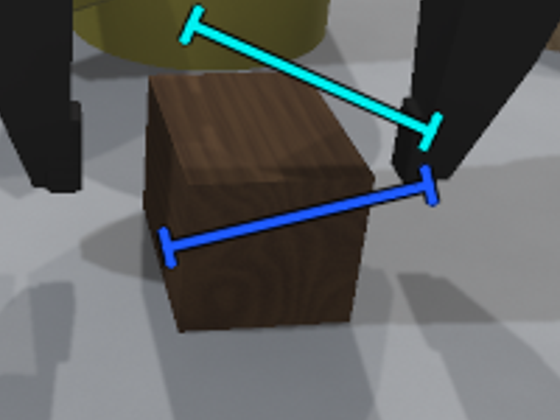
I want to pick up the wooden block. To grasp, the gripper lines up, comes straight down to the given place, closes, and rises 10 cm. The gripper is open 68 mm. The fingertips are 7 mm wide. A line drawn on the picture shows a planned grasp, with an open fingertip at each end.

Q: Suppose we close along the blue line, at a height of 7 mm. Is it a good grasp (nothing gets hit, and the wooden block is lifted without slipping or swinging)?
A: No.
